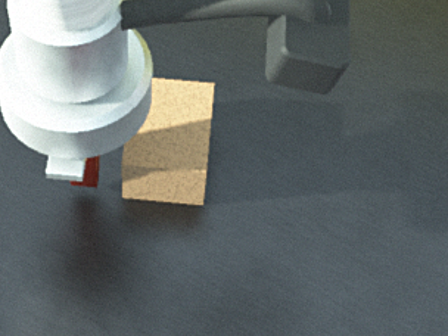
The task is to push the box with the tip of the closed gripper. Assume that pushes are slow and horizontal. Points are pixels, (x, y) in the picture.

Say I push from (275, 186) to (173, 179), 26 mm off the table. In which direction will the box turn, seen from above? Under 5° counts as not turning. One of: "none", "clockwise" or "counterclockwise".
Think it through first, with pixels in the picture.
In the picture, it goes mostly left.
The center of mass is at (168, 140). Projected to the push's height, it's at (168, 133).
The push's line passes below the center of mass.
Pushing left, below the center of mass, turns it clockwise.
Answer: clockwise
